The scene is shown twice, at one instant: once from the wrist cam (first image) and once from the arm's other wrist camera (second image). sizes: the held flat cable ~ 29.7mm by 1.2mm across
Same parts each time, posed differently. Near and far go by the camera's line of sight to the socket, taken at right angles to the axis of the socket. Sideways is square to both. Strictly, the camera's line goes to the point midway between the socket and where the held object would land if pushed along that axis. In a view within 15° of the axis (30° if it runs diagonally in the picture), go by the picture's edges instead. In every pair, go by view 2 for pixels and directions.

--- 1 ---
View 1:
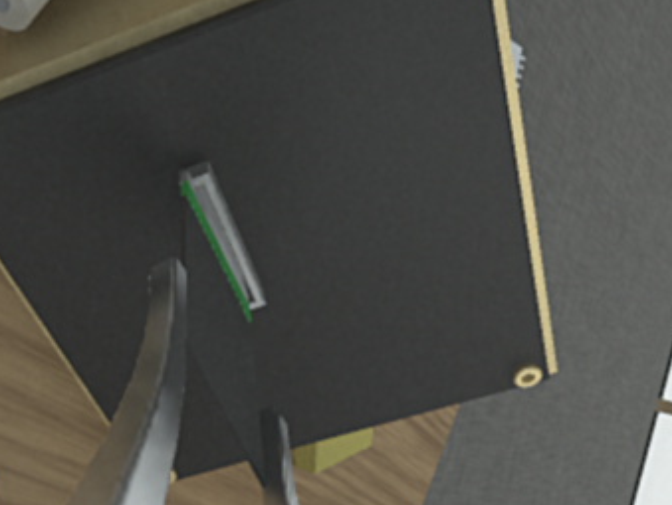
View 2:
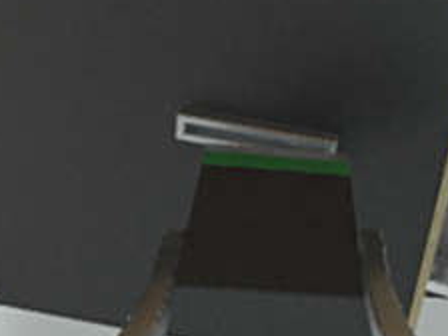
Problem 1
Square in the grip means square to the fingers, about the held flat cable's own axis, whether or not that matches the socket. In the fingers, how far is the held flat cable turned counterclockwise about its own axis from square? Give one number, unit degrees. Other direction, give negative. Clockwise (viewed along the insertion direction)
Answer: -5

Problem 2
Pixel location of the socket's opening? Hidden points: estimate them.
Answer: x=254, y=141

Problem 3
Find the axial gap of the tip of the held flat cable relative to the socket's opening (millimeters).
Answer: 3 mm

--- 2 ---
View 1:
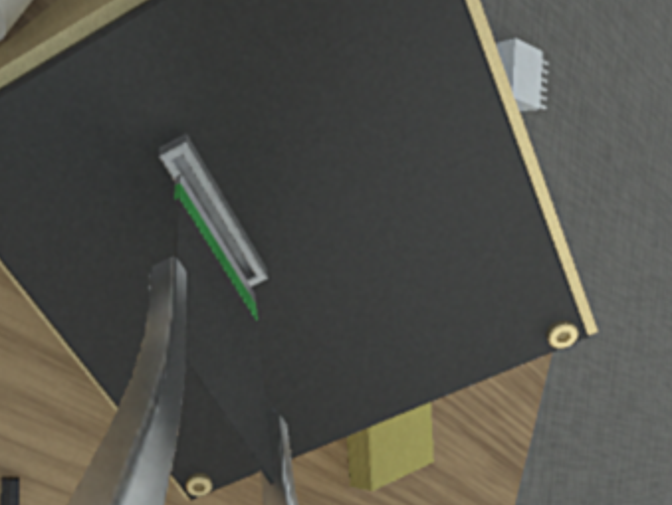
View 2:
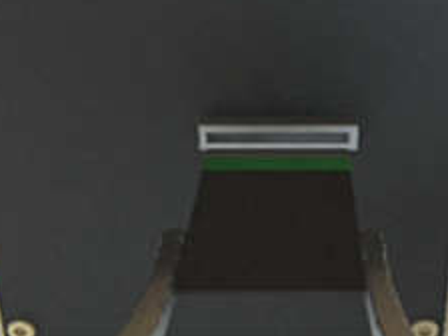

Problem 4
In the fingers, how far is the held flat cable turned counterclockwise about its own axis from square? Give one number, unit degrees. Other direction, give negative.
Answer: 0

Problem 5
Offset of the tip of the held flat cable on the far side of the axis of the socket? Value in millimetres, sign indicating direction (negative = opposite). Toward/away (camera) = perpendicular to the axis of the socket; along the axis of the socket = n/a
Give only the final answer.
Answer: 0

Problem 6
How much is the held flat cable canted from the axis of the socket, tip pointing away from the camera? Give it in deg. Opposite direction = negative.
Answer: 0

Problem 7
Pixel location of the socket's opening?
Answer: x=278, y=138

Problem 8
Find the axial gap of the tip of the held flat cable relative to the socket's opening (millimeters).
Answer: 7 mm

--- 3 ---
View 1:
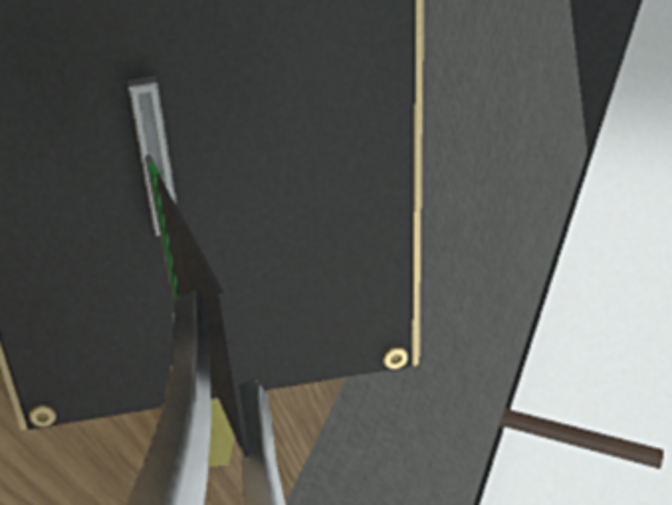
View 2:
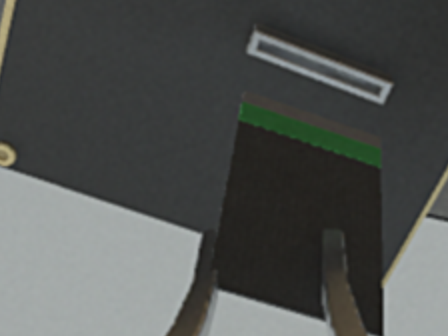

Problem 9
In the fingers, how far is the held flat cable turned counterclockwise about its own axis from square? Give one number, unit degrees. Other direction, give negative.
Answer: -20

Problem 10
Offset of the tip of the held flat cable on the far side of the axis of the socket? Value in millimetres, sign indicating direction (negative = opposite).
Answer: -1

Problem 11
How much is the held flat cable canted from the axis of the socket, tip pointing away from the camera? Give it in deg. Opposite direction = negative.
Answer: -8

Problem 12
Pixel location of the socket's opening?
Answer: x=320, y=69

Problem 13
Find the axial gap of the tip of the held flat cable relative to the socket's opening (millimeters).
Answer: 28 mm
